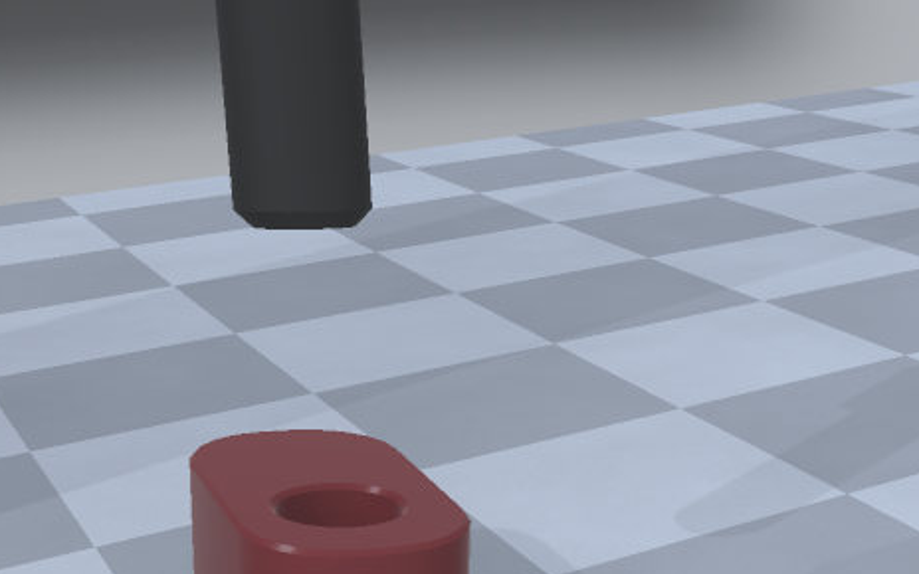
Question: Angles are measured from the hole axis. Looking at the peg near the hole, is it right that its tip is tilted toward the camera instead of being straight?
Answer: Yes
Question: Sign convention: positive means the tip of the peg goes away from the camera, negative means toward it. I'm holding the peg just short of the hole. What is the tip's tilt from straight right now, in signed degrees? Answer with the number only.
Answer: -6
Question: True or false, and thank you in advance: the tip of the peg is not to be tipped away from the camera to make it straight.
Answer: False
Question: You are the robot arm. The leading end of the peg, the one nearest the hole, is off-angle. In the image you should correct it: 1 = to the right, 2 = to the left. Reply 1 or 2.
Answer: 2
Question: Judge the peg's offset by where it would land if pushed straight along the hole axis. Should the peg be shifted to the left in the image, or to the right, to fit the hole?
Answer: It should be shifted to the right.
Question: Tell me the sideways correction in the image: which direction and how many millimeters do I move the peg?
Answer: Right, 3.9 mm
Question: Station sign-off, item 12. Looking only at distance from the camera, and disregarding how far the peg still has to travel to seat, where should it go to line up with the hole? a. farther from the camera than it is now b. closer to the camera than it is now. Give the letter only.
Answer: a
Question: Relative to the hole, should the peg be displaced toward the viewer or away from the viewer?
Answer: Away from the viewer
